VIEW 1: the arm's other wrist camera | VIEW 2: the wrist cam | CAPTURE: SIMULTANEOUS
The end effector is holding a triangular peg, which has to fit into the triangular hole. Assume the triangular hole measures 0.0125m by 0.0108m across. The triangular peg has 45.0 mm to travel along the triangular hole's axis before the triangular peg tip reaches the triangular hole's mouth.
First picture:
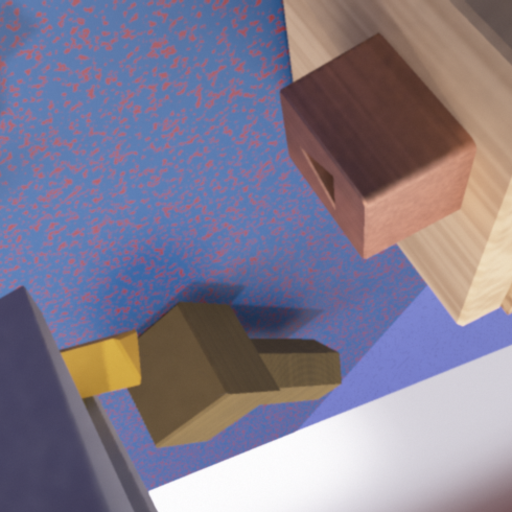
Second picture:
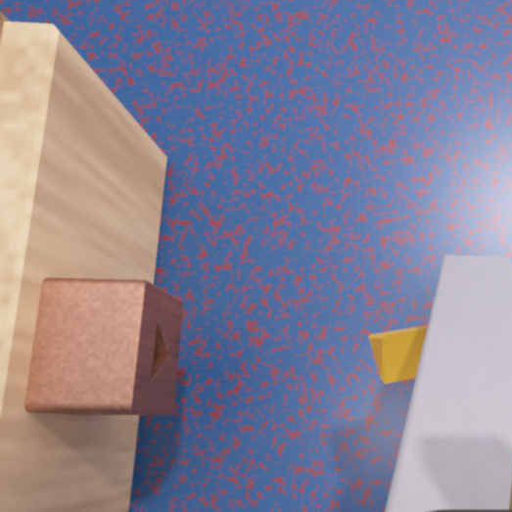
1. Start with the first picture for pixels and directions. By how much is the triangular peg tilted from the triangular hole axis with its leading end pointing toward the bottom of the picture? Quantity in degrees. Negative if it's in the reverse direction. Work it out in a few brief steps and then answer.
Leading end at [132, 349]
10 mm back along its center line: [85, 362]
If it were straight, that would be at [85, 375]
The difference has a component of 11.1 px toward the top of the picture
At about 5.38 px/mm, that's 11.1 / 5.38 = 2.1 mm
Its back end leans asin(2.1 / 10) = 12° that way, so its leading end points toward the bottom of the picture
Answer: 12
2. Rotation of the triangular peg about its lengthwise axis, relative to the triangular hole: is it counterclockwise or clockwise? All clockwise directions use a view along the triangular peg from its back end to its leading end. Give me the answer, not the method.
Counterclockwise
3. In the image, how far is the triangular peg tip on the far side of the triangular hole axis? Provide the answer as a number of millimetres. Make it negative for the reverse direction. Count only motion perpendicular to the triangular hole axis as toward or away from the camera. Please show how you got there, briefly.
The first picture: leading end at [132, 349], triangular hole at [322, 177]
The second picture: leading end at [377, 351], triangular hole at [160, 351]
Let g be the gap along the axis, d the offset away from the first picture's camera, and s the offset downward in the first picture
s ≈ 10.8 mm
In the first picture it looks 42.9 mm out along the axis: 0.98 g + 0.21 d - 0.01 s = 42.9
In the second picture it looks -0.6 mm across the axis (down is positive): -0.88 d - 0.47 s = -0.6
Solving: g = 45.0 mm, d = -5.1 mm
Answer: -5.1
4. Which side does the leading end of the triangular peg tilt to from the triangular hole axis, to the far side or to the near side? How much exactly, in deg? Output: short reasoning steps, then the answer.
If it were straight, the triangular peg would be seen about 95° from end-on
It's seen about 113° from end-on
Its back end leans 113 - 95 = 18° to the far side, so its leading end points to the near side
Answer: 18 degrees to the near side
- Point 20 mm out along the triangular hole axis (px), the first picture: [223, 232]
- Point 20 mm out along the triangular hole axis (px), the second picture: [258, 352]
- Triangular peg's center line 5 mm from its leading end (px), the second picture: [401, 347]
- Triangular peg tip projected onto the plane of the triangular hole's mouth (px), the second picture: [140, 347]
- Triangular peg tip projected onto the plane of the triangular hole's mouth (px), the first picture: [359, 227]
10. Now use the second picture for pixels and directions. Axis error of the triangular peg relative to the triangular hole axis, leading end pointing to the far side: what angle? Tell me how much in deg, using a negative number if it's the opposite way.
-19
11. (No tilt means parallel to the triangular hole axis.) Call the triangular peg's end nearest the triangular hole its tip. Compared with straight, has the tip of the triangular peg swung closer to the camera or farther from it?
closer
